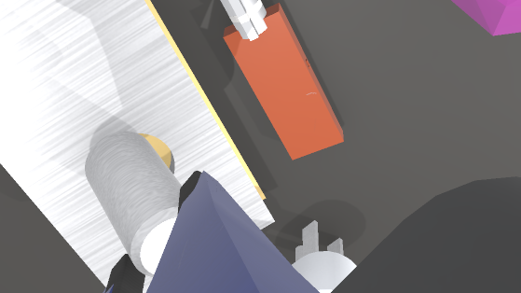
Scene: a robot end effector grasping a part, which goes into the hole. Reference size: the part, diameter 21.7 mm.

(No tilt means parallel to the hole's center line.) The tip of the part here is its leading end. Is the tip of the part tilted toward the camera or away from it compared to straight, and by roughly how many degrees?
Toward the camera, 5°
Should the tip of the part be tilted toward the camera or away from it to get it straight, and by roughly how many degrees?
Away from the camera, 5°
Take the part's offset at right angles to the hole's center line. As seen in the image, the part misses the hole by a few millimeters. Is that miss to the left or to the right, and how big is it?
To the left, 5 mm
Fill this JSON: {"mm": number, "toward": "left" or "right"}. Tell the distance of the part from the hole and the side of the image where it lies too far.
{"mm": 5, "toward": "left"}
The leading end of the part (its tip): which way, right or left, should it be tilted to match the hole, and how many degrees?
Right, 10°
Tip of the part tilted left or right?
Left
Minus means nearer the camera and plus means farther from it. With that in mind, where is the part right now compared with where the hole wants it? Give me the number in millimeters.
-6 mm
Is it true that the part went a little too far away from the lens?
No
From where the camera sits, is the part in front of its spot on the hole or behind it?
in front
